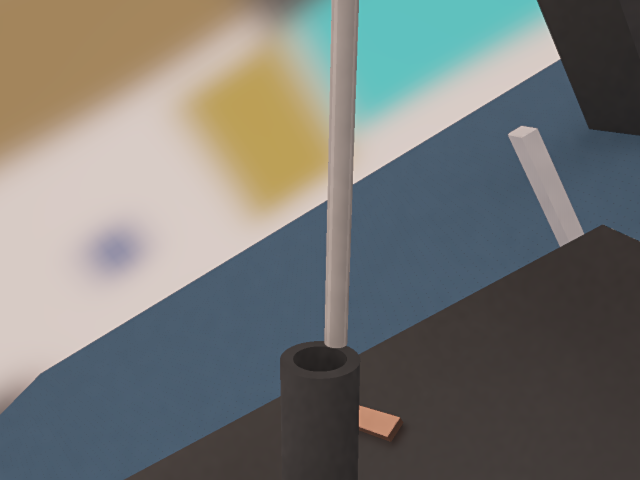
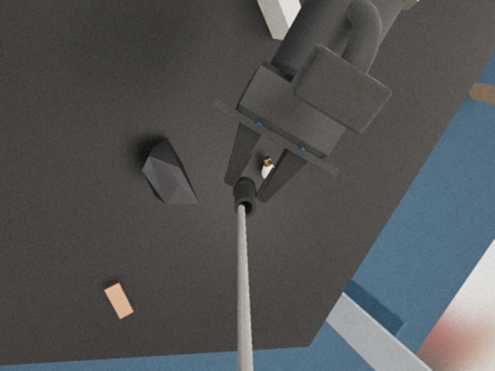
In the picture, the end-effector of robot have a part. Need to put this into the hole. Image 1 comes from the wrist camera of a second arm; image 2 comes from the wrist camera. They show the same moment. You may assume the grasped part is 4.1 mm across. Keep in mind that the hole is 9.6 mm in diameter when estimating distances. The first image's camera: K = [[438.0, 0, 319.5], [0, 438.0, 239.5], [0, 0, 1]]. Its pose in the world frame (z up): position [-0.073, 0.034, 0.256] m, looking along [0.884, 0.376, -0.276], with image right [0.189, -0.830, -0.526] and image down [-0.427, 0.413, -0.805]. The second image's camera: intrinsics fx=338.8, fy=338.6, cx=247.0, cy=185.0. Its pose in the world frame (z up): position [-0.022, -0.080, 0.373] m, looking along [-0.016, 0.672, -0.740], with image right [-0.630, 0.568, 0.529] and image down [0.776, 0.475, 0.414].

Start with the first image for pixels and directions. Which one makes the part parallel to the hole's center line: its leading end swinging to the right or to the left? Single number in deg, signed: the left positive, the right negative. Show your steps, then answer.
Leading end at (335, 342)
50 mm back along its center line: (344, 38)
If it were straight, that would be at (338, 40)
The difference has a component of 5.7 px to the right
At about 6.57 px/mm, that's 5.7 / 6.57 = 0.9 mm
Its back end leans asin(0.9 / 50) = 1° that way, so its leading end points to the left
=> -1
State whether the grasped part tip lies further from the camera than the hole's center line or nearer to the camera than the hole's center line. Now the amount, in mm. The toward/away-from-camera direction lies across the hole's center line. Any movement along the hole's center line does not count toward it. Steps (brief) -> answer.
The first image: leading end at (335, 342), hole at (320, 358)
The second image: leading end at (241, 208), hole at (245, 207)
Let g be the gap along the axis, d the offset away from the first image's camera, and s the offset to the right in the first image
s ≈ 2.8 mm
In the first image it looks 2.7 mm out along the axis: 0.89 g + 0.45 d - 0.01 s = 2.7
In the second image it looks 0.0 mm out along the axis: 0.37 g + 0.78 d - 0.51 s = 0.0
Solving: g = 2.8 mm, d = 0.5 mm
=> further, 0.5 mm
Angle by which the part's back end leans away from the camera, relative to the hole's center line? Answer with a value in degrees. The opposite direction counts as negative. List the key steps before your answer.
If it were straight, the part would be seen about 65° from end-on
It's seen about 63° from end-on
Its back end leans 65 - 63 = 2° nearer to the camera, so its leading end points further from the camera
=> -2
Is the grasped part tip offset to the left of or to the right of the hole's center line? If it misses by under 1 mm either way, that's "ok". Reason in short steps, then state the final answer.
Leading end at (335, 342), hole at (320, 358)
Gap along the axis ≈ 2.8 mm
Pushed straight in, it lands at (335, 357)
Its miss has a component of 15.6 px to the right
Scale that way ≈ 5.61 px/mm
Offset = 15.6 / 5.61 = 2.8 mm
=> right
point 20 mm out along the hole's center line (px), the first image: (320, 248)
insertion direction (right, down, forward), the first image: [0.00, 0.98, 0.20]
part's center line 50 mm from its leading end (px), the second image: (242, 241)
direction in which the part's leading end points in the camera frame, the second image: [-0.03, -0.27, 0.96]
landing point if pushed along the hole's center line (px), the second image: (241, 206)
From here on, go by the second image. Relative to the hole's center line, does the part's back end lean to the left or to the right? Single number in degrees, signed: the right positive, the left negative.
0
